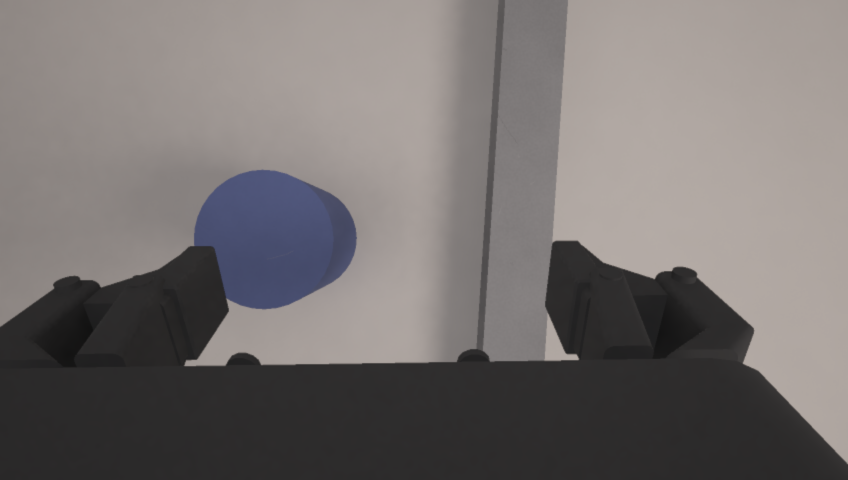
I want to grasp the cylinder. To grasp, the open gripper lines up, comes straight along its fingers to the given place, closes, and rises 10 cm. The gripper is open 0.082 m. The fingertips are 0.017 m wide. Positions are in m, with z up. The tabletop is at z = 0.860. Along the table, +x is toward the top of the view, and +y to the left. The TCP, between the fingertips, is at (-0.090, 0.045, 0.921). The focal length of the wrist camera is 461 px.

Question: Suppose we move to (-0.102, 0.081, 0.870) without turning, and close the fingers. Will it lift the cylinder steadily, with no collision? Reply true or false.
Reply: false
